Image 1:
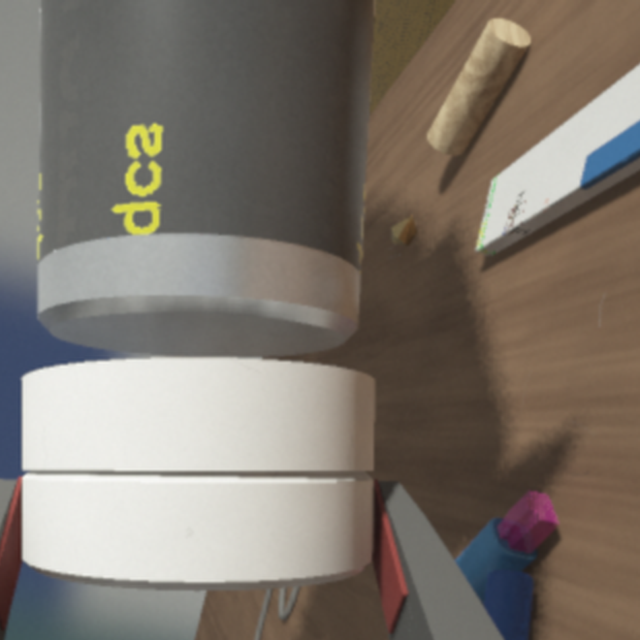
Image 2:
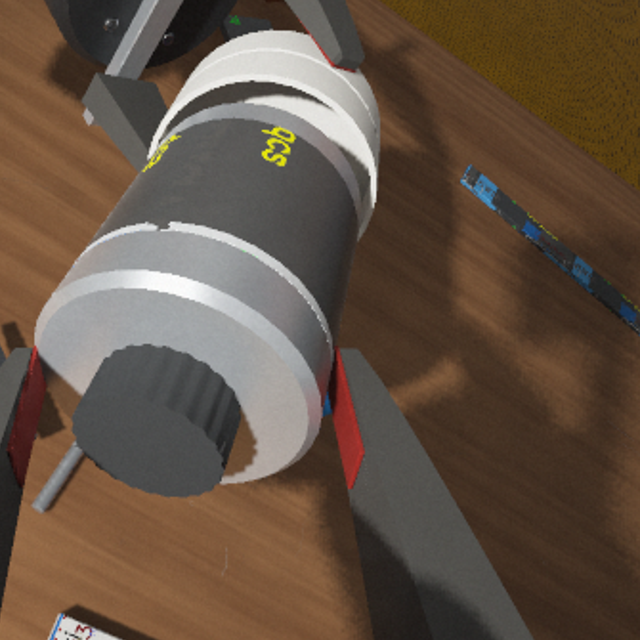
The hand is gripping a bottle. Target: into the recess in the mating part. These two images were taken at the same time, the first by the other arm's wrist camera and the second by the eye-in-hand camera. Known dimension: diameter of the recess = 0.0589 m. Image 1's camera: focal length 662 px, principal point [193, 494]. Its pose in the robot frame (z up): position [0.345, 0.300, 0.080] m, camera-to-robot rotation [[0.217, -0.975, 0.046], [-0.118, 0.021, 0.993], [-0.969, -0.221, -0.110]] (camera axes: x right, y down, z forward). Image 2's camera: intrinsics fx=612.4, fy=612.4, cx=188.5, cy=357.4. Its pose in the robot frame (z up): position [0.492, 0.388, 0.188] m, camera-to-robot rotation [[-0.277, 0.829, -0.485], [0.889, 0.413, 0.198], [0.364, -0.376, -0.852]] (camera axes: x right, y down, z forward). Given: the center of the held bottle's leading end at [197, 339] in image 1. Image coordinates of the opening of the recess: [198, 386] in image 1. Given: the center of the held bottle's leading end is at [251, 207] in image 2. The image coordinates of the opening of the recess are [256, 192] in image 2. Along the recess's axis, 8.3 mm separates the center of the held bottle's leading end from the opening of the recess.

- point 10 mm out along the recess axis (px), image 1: [198, 330]
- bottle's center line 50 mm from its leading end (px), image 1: [206, 47]
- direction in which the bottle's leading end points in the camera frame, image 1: [-0.03, 1.00, 0.09]
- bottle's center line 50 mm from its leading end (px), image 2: [195, 335]
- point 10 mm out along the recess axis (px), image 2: [250, 212]
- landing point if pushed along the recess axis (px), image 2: [256, 191]
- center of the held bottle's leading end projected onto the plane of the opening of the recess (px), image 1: [197, 386]

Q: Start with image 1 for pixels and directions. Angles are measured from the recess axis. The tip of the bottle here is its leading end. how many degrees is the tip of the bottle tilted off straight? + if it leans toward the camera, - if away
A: -3°

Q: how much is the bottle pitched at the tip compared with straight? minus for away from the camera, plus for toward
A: -3°

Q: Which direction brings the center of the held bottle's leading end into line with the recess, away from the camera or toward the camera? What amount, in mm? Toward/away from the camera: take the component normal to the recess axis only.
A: 0 mm

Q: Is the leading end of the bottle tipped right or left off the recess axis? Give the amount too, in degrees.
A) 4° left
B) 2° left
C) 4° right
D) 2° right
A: B

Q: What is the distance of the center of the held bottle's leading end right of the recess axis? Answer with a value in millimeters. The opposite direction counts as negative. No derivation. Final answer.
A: 0

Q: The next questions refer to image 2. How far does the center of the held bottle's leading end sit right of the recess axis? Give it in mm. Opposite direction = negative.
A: 0
